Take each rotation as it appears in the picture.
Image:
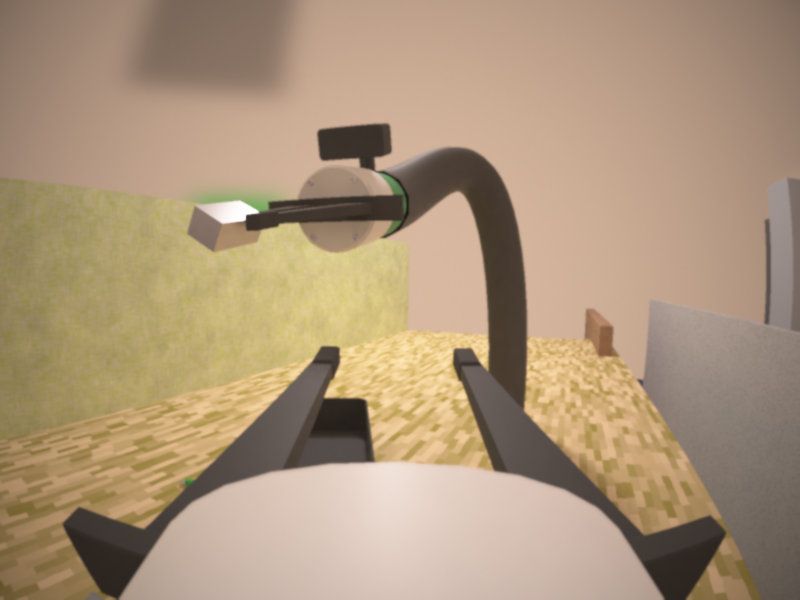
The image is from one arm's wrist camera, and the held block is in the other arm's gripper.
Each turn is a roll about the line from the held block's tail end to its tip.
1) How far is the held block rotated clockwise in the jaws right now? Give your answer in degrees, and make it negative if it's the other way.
+29
